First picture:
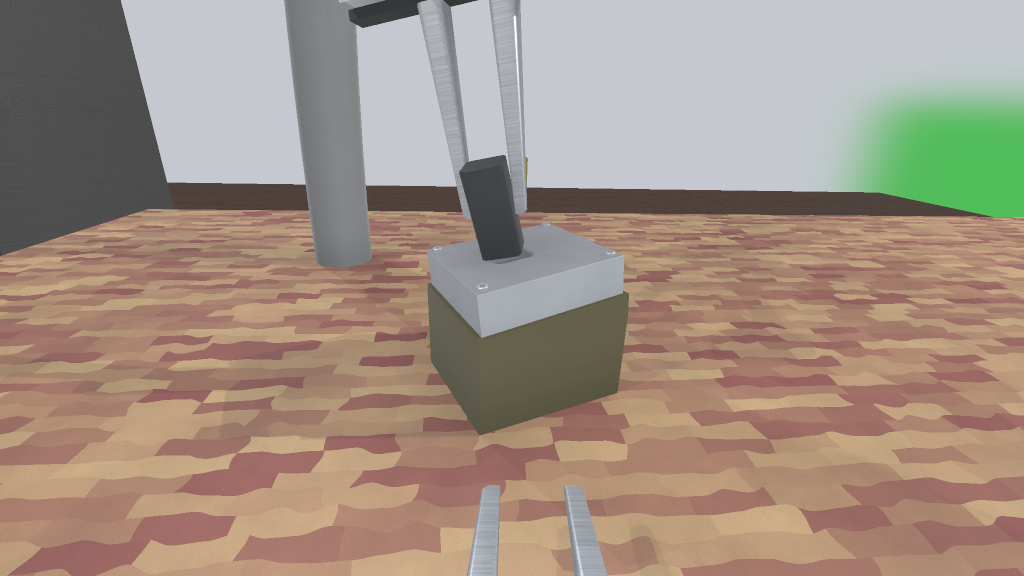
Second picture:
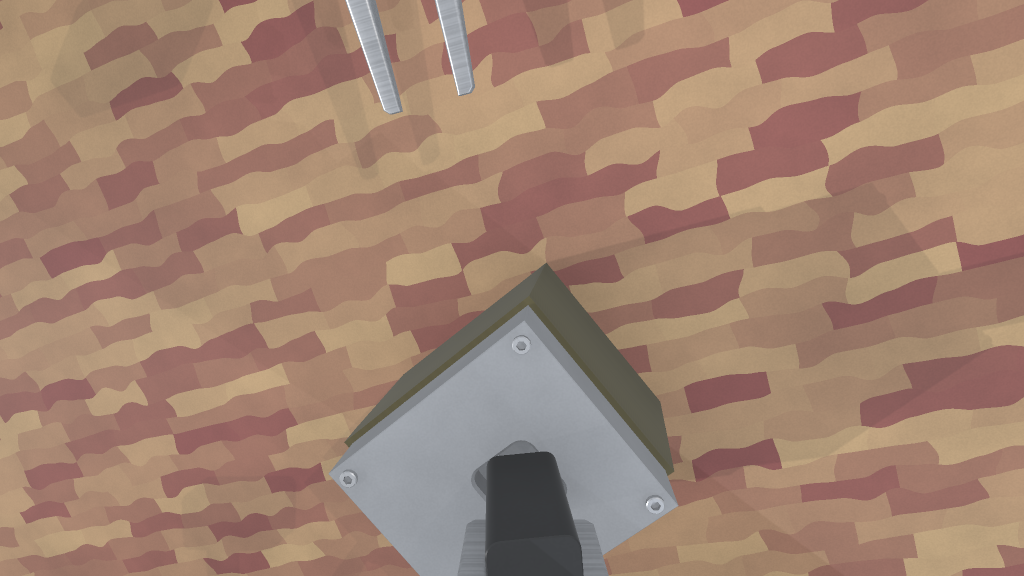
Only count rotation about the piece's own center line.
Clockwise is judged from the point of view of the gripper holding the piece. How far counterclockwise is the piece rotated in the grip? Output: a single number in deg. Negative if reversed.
5

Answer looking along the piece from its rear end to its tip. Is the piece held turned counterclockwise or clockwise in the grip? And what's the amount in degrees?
counterclockwise, 5 degrees

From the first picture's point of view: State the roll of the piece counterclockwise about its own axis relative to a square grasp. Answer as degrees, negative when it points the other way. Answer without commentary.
5

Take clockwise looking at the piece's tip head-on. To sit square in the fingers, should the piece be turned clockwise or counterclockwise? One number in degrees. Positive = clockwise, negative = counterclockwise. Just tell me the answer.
-5
